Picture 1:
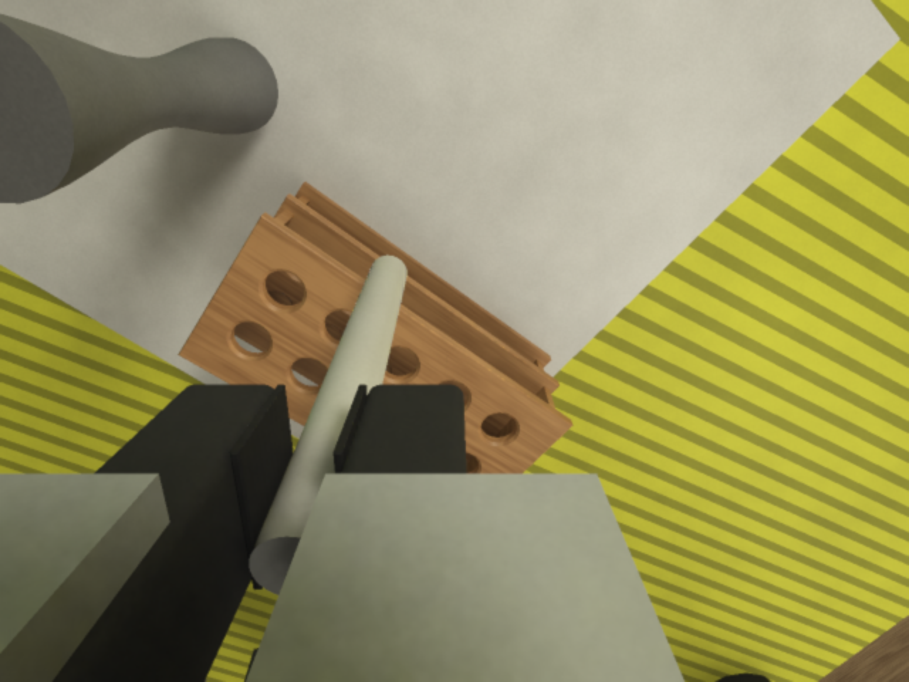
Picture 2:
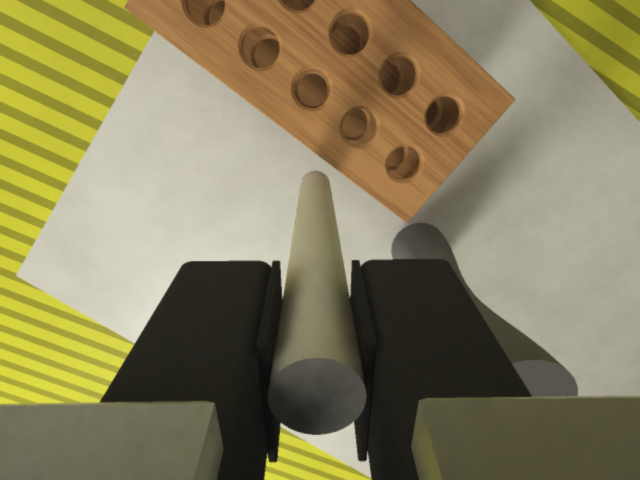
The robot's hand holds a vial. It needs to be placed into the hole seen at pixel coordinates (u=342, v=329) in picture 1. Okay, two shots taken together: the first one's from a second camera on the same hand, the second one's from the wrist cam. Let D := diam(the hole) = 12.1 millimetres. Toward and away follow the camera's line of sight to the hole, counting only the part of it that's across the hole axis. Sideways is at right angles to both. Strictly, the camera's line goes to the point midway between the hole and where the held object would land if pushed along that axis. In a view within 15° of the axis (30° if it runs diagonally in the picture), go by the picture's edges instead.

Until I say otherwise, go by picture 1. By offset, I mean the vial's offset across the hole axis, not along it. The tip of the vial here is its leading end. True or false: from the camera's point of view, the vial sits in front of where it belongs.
True

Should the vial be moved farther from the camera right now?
Yes

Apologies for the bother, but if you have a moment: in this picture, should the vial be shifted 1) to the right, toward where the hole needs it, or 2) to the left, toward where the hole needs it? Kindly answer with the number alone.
2

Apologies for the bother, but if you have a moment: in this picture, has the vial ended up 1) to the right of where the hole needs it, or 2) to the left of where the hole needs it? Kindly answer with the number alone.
1

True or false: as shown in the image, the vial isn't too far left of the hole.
True
